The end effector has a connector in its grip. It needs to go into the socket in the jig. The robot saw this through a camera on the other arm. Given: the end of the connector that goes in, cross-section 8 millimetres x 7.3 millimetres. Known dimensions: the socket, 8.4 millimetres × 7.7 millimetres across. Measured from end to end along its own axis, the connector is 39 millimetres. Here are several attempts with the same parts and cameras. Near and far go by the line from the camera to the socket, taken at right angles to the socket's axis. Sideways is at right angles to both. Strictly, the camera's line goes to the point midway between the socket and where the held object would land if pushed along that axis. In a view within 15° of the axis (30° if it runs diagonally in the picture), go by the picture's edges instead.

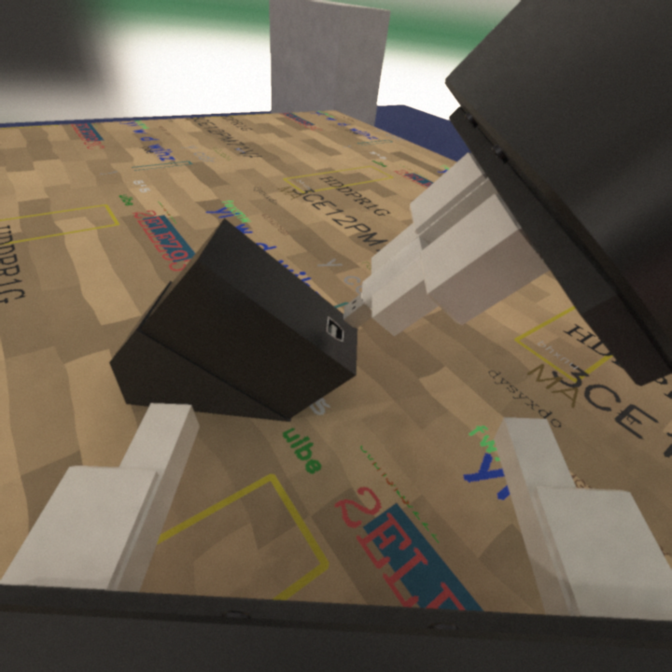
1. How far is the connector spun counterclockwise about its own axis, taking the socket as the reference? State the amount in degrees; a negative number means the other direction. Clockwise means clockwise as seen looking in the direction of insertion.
0
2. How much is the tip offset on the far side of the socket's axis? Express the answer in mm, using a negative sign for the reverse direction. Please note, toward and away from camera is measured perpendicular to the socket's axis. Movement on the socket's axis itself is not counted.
0
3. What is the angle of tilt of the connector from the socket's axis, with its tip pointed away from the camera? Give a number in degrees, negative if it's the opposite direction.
0
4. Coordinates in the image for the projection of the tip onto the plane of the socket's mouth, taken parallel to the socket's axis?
[335, 330]
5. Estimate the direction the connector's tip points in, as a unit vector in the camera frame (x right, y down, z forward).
[-0.69, 0.52, 0.51]

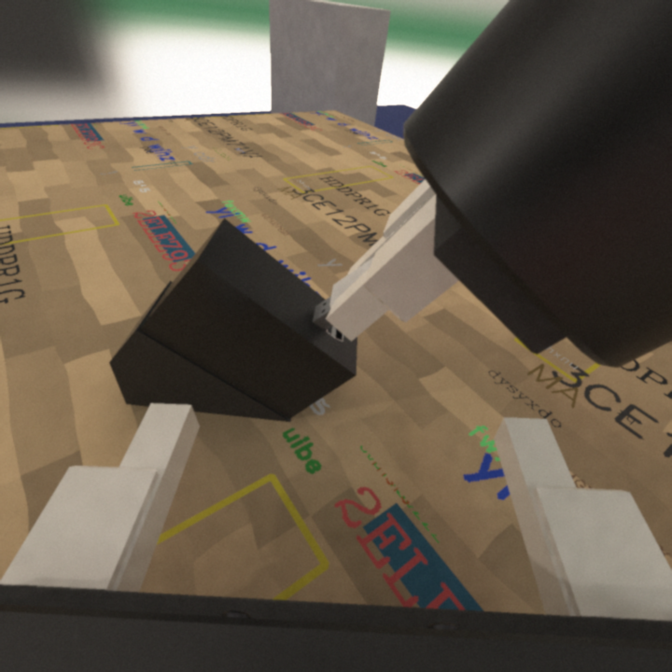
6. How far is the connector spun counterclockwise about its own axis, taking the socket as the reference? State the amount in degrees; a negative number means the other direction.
5
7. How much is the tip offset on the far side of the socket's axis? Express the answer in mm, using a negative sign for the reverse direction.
-5
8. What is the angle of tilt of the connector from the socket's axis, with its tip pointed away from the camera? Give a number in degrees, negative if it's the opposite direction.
7
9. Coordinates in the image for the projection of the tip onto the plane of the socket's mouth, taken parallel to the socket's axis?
[319, 320]
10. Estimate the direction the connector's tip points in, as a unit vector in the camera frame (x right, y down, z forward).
[-0.70, 0.40, 0.60]

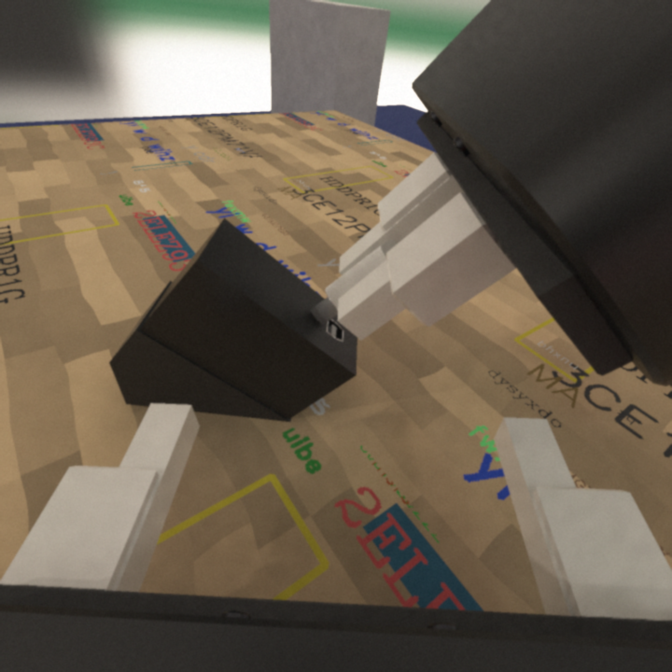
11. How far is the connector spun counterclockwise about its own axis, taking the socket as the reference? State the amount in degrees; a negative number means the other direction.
-25
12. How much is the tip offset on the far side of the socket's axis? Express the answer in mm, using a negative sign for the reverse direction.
-4
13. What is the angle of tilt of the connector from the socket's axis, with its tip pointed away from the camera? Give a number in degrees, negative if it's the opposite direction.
7
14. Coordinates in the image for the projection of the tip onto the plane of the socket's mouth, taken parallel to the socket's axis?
[317, 316]
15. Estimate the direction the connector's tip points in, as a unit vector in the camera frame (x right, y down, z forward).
[-0.67, 0.43, 0.60]
